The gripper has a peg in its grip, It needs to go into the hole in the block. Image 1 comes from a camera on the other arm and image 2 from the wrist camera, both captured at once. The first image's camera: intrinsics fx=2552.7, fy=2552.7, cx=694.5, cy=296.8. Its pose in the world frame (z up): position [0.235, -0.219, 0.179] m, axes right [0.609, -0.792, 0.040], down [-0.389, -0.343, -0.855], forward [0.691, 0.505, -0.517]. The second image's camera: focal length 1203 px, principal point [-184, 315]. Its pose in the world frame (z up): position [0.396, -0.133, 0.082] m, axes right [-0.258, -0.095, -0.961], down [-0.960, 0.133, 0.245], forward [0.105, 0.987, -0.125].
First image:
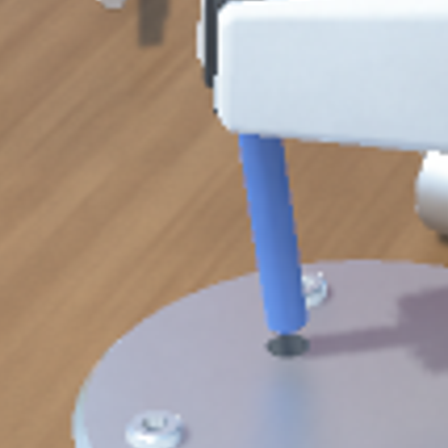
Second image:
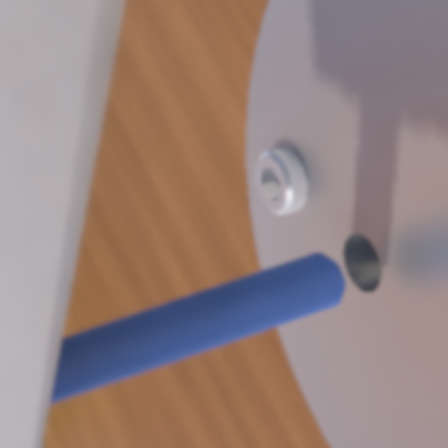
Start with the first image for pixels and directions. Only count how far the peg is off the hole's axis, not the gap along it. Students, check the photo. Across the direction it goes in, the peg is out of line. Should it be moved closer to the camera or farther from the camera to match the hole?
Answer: Farther
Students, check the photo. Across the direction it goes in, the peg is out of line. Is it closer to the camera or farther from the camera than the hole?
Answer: Closer
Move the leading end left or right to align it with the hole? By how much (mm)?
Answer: 0.1 mm left
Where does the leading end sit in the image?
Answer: [288, 326]
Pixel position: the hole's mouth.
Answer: [288, 346]
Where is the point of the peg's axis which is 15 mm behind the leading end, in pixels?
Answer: [270, 207]
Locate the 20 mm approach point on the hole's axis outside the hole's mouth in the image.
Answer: [280, 185]
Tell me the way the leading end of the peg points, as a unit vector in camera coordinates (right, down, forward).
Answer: [0.04, 0.84, 0.54]
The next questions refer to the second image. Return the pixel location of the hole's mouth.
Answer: [361, 263]
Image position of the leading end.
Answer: [333, 276]
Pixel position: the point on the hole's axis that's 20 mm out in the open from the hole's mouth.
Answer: [125, 325]
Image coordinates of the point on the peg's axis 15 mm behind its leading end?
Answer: [155, 337]
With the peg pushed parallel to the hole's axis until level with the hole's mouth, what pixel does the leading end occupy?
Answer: [367, 267]
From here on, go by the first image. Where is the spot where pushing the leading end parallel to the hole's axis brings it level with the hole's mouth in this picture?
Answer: [289, 349]
